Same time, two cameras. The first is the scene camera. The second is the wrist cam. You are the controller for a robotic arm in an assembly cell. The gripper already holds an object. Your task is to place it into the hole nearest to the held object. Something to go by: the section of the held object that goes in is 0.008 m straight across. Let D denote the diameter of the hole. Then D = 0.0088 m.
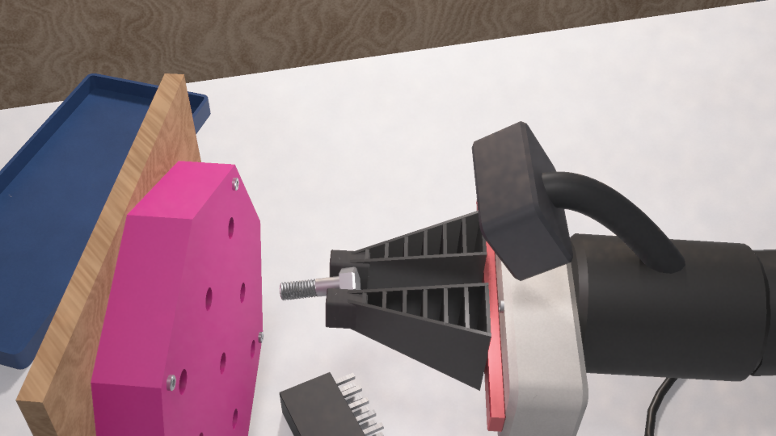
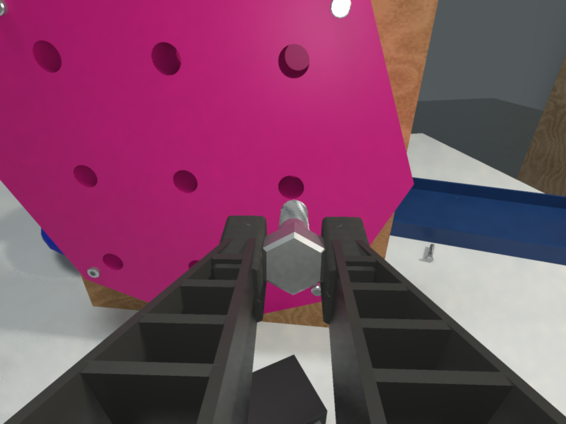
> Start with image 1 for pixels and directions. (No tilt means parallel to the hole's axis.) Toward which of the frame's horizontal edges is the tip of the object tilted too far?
Toward the bottom edge
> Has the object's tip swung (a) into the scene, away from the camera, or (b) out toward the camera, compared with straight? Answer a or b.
a
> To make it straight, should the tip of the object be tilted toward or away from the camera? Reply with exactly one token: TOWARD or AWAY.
TOWARD
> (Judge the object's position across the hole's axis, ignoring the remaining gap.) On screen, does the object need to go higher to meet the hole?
No
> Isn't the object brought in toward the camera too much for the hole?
No
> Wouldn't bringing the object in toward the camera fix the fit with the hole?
Yes
